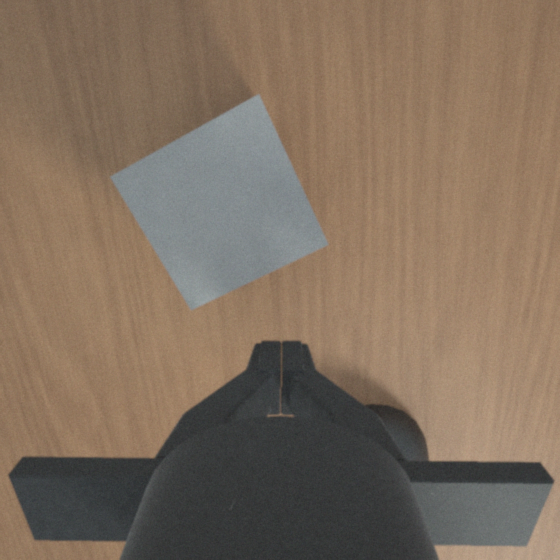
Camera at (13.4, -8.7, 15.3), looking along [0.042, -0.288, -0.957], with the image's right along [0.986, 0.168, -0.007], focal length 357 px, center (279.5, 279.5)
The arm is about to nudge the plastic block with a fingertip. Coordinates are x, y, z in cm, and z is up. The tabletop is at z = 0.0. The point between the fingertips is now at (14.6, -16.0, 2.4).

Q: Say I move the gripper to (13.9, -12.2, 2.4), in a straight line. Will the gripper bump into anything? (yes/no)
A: yes

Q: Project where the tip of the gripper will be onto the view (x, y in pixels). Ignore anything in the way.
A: (279, 270)

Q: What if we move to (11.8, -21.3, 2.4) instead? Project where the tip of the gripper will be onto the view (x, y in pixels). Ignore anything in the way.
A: (199, 456)
